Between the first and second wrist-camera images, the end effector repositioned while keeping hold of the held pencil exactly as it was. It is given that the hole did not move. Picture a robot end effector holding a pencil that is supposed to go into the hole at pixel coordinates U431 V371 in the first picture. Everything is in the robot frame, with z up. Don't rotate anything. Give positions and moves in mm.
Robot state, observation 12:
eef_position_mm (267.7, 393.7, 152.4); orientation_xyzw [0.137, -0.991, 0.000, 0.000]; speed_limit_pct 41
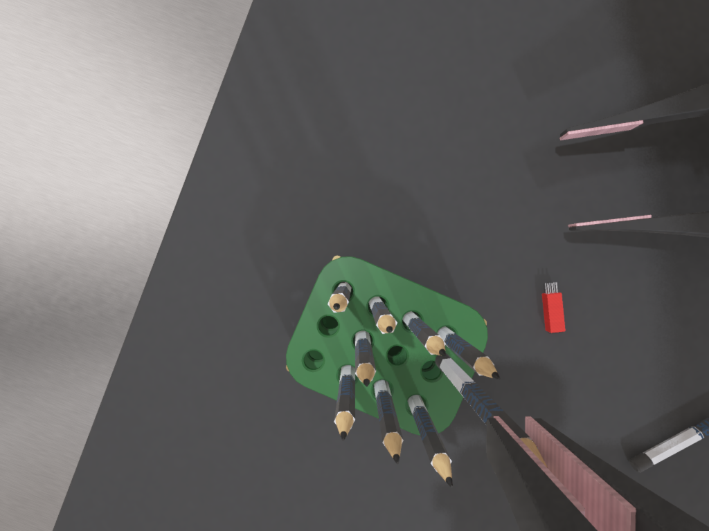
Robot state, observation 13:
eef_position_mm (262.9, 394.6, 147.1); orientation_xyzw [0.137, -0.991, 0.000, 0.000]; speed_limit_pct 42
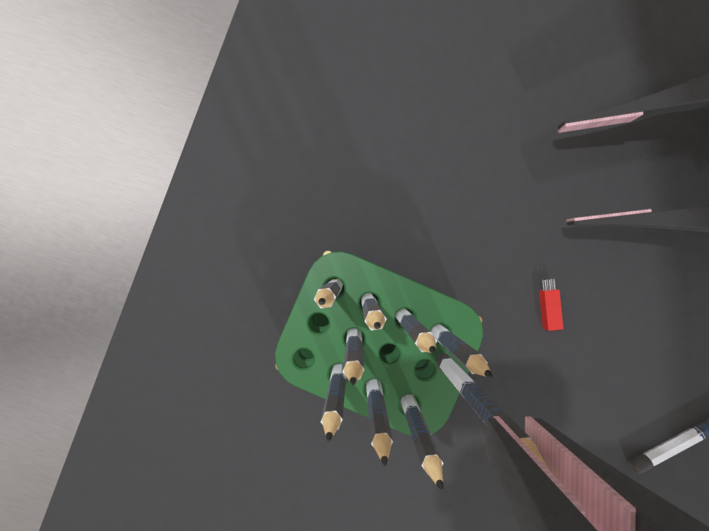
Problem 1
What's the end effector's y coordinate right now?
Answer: 394.6 mm
